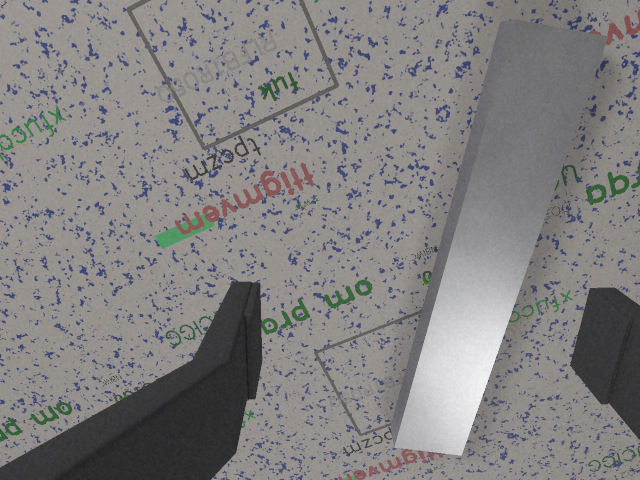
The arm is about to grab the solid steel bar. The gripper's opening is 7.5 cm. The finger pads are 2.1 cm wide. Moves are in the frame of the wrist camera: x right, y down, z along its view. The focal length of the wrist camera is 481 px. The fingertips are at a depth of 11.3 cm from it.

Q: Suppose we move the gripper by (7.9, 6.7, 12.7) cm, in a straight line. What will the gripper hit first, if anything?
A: Nothing

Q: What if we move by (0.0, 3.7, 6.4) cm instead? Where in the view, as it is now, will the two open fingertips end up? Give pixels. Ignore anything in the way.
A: (282, 393) and (486, 396)

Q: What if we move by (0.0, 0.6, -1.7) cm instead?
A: (251, 367) and (622, 373)

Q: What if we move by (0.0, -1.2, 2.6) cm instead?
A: (272, 267) and (531, 271)

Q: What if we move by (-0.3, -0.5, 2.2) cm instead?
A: (259, 290) and (525, 295)

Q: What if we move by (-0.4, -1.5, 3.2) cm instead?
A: (261, 255) and (509, 260)
